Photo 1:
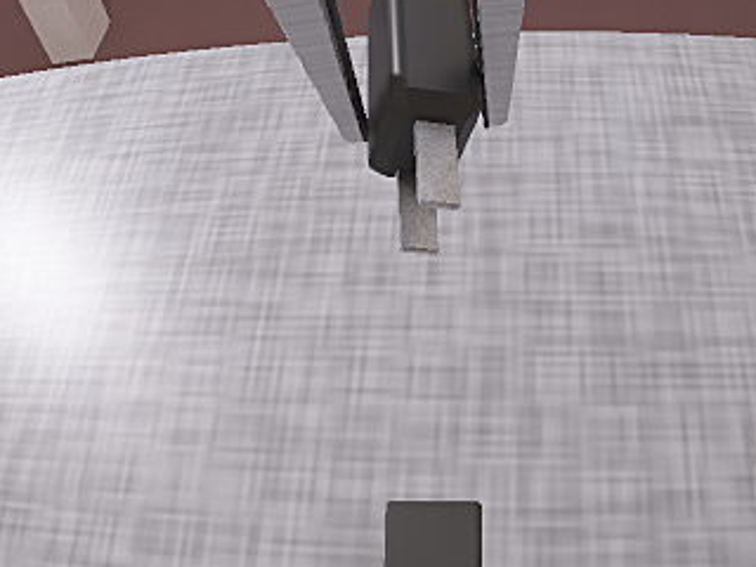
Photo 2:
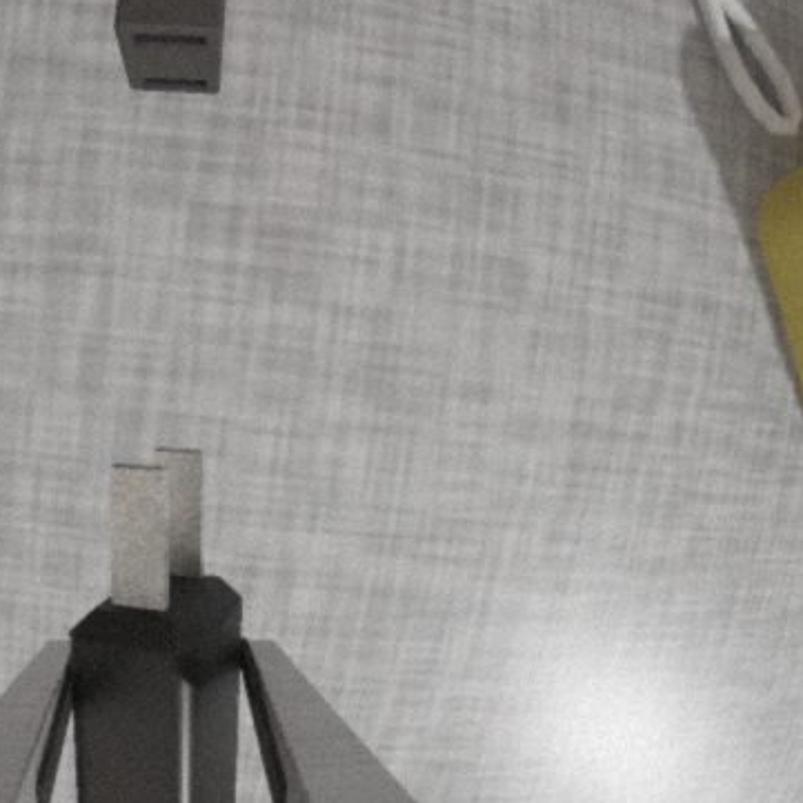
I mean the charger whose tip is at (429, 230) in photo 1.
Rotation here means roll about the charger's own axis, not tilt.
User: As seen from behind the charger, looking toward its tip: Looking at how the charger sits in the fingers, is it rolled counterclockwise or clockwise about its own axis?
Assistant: Counterclockwise

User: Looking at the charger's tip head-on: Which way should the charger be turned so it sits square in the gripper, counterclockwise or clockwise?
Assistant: Counterclockwise

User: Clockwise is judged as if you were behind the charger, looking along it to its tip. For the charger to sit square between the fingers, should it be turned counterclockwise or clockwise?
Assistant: Clockwise
